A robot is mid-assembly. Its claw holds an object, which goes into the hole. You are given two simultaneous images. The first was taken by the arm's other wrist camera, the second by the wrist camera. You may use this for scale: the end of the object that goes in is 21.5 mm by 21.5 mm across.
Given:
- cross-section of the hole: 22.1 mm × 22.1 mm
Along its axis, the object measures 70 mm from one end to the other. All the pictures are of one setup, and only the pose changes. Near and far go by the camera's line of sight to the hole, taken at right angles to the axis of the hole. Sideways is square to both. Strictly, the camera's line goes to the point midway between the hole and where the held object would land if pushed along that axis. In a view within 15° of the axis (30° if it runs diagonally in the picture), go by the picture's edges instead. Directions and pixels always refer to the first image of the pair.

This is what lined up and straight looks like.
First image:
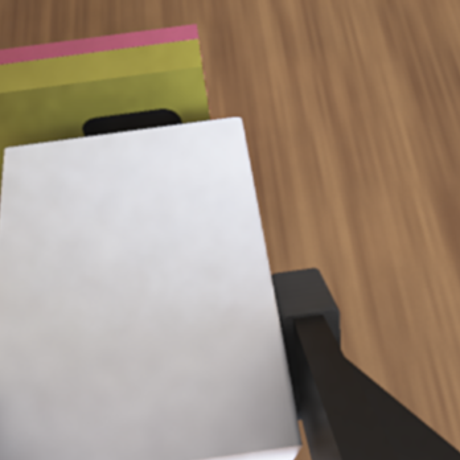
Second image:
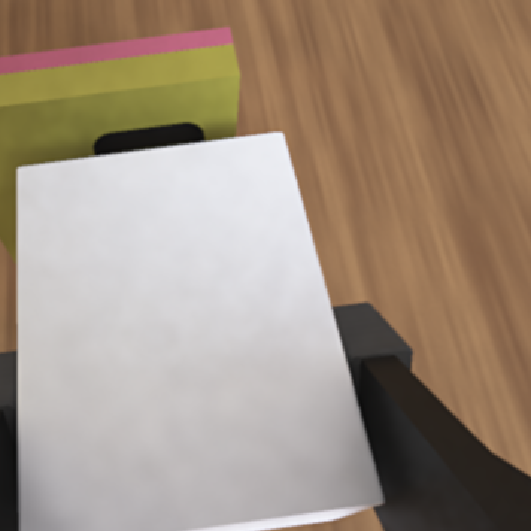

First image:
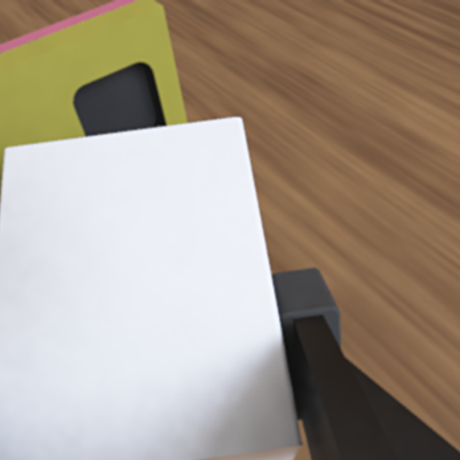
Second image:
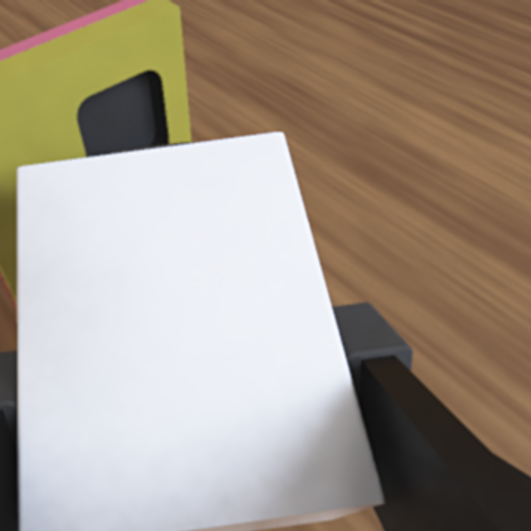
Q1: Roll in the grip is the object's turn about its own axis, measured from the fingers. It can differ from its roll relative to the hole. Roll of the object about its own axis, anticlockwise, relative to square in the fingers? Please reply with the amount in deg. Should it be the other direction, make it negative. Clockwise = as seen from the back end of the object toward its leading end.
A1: 0

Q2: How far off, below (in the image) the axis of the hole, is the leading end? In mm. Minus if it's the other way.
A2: +5.0

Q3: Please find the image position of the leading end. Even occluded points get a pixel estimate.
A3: [141, 160]

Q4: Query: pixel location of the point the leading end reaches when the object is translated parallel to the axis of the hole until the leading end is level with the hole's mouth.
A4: [104, 125]

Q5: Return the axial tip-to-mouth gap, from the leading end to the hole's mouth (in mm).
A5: 19.2 mm

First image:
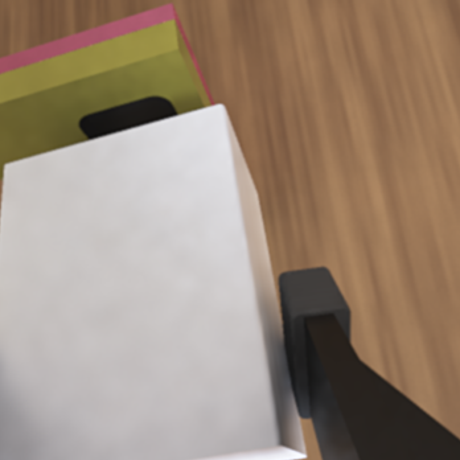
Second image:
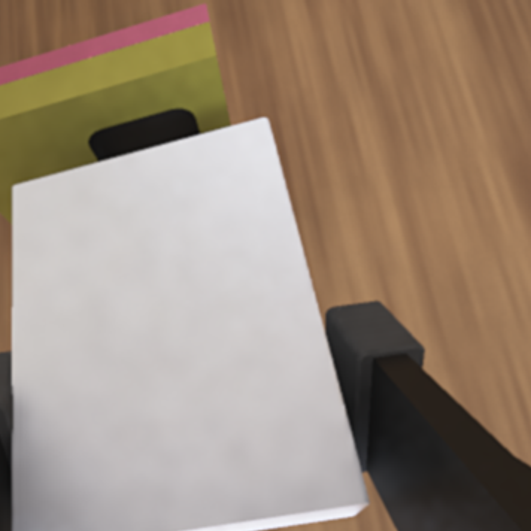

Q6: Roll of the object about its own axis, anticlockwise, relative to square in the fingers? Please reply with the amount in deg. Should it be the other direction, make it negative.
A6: +11

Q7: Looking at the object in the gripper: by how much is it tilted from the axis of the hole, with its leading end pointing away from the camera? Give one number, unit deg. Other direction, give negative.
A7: +3

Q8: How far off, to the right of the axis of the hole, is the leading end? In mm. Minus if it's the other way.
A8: 0.0

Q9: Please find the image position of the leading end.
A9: [141, 160]

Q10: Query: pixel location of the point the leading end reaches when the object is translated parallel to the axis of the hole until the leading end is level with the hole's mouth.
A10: [139, 136]

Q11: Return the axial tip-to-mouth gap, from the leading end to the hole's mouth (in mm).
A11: 6.7 mm

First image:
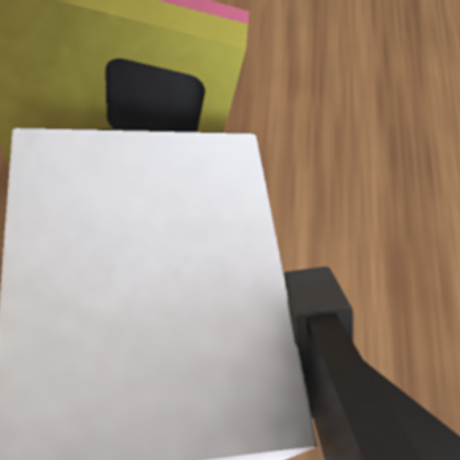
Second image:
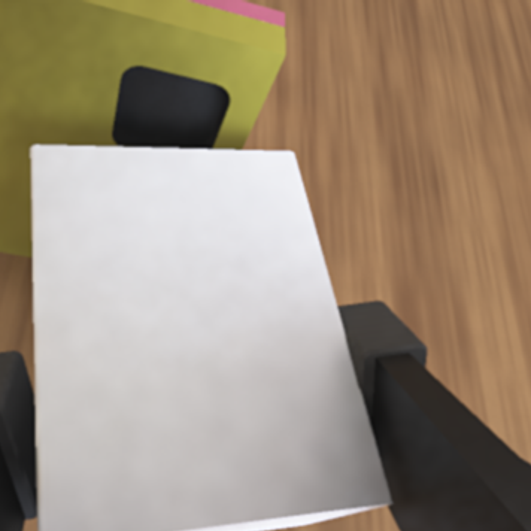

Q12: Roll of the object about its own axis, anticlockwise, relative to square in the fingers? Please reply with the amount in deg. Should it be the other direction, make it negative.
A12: -13

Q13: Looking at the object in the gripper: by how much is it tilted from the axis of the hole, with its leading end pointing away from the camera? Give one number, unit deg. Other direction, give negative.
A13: 0

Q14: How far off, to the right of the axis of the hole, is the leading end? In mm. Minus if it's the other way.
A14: -0.9

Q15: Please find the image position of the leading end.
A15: [140, 160]

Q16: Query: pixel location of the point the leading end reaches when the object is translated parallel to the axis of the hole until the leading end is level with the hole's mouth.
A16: [147, 120]

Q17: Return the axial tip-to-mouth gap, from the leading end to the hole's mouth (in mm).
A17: 12.5 mm

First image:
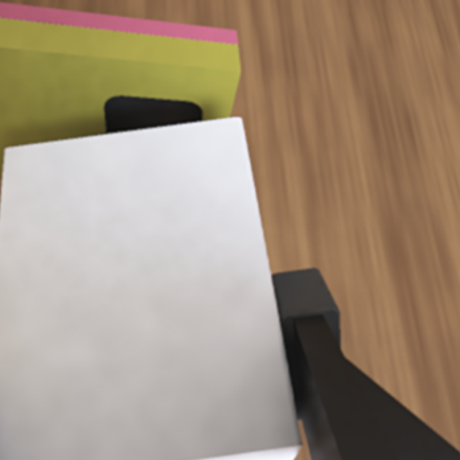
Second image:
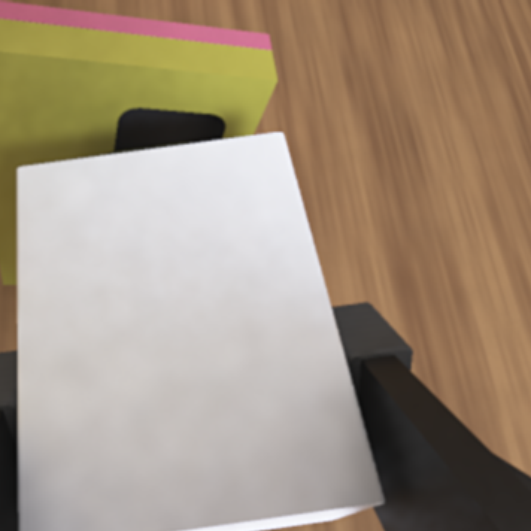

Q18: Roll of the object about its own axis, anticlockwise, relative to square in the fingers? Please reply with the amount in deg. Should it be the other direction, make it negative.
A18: 0

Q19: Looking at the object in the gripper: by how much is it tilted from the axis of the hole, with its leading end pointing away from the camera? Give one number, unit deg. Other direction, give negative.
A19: +1

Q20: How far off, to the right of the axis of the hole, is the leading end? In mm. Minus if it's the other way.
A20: -3.1

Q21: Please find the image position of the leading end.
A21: [141, 160]

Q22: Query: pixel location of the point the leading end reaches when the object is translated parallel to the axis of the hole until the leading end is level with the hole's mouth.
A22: [140, 133]

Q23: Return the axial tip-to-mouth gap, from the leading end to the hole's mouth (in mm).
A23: 7.9 mm

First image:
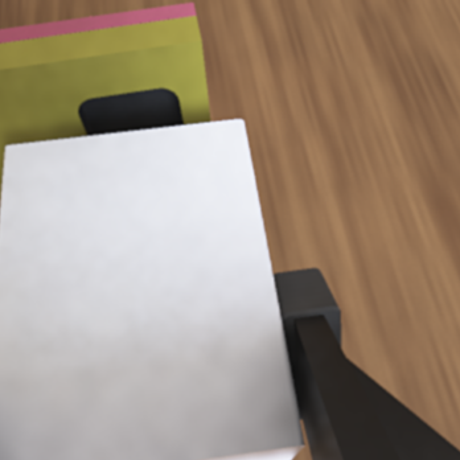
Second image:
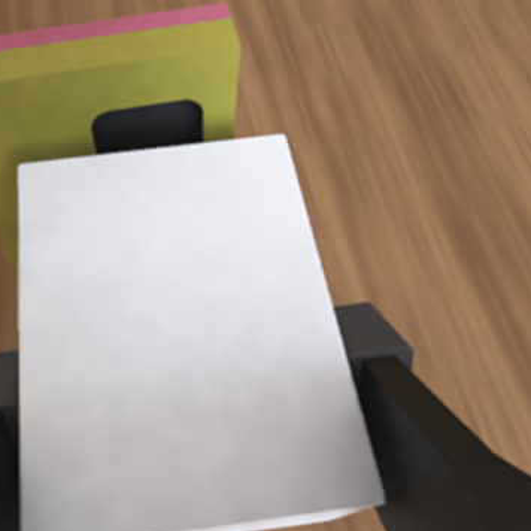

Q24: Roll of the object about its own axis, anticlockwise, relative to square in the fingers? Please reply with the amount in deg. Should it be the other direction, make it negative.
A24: -2

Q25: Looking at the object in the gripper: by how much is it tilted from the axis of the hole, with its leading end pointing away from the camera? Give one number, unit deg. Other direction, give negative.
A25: -4

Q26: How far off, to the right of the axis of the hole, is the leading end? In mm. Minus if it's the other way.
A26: +0.1

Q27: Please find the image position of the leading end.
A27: [140, 160]

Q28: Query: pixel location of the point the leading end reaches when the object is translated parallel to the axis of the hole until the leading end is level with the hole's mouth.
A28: [138, 142]

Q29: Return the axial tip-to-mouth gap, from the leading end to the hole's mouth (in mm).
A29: 5.6 mm
